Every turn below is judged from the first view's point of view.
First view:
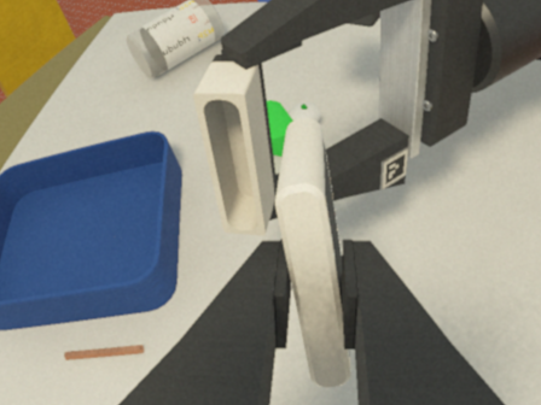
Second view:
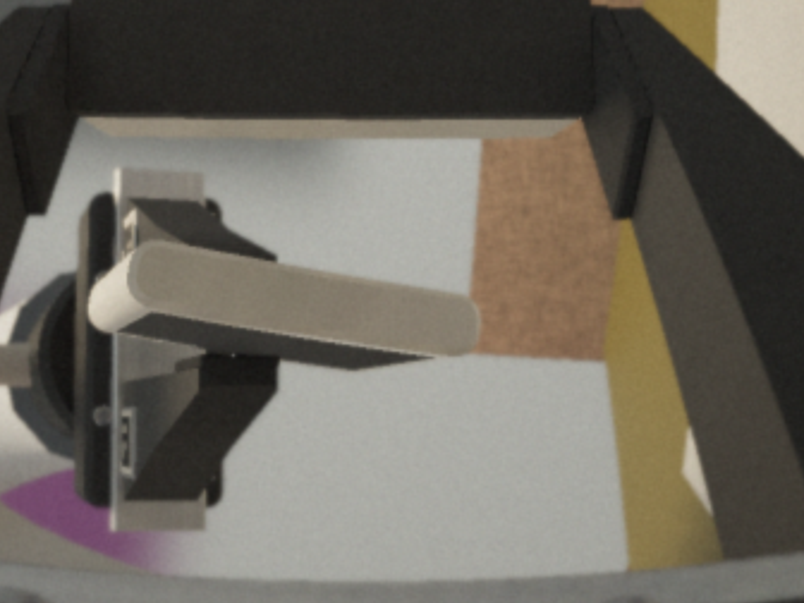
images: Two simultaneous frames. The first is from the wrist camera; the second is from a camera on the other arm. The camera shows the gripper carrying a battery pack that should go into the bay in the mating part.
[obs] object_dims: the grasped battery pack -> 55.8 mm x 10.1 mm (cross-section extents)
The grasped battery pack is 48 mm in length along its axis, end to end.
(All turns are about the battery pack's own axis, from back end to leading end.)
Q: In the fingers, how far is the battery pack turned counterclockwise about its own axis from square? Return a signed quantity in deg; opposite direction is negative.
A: 9
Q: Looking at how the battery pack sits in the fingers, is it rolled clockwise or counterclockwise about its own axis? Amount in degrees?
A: Counterclockwise, 9°
